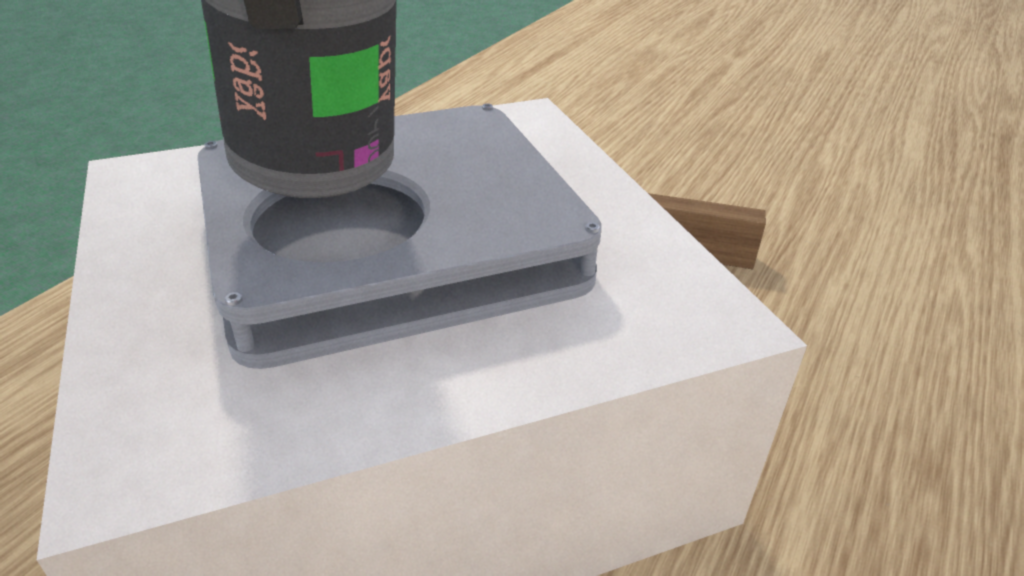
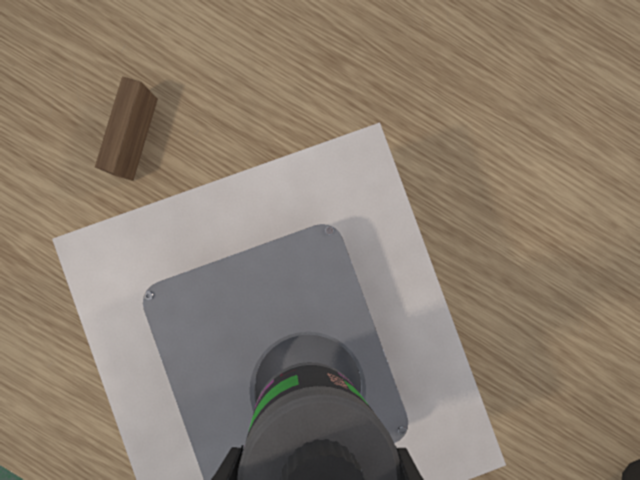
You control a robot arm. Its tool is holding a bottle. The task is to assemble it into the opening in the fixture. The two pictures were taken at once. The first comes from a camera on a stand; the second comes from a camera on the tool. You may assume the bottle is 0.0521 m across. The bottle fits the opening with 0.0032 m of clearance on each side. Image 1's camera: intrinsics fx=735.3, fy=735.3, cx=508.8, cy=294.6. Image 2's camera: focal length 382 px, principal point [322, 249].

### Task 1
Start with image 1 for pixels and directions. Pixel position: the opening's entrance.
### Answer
[338, 209]

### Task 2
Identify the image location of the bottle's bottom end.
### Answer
[312, 154]

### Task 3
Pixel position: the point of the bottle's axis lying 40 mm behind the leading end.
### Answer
[304, 34]

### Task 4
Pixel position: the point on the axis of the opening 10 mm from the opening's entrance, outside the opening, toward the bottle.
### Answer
[334, 183]

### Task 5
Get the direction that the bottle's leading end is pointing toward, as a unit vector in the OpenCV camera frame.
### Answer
[-0.12, 0.74, 0.67]

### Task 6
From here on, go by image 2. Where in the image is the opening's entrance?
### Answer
[307, 390]

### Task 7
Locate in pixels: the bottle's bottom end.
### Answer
[308, 417]

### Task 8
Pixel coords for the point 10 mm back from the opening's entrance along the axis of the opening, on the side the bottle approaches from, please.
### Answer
[307, 396]

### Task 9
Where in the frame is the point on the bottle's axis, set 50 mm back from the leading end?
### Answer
[317, 461]

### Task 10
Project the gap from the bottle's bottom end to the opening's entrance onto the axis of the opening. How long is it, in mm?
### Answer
20.8 mm

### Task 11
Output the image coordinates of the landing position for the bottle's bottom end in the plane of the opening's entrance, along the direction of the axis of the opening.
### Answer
[309, 401]

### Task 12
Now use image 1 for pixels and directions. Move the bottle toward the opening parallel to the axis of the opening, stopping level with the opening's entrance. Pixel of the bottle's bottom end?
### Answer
[321, 210]

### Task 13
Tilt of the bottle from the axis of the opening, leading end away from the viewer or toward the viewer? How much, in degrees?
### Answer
Away, 6 degrees

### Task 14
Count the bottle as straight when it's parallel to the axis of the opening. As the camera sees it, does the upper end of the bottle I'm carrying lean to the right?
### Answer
Yes
